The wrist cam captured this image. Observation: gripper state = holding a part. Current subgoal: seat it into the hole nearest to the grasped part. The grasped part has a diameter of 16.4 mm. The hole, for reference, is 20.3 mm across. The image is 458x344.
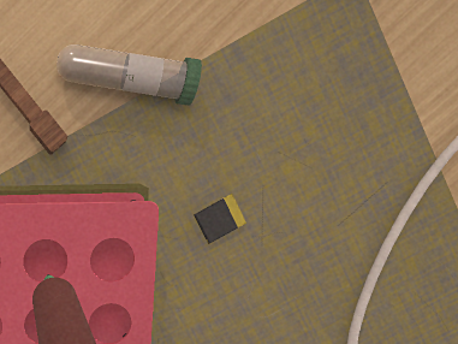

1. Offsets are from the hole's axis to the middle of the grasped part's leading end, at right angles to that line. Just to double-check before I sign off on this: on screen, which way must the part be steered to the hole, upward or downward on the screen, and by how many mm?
Upward, 1.1 mm
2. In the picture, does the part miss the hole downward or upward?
It misses downward in the picture.
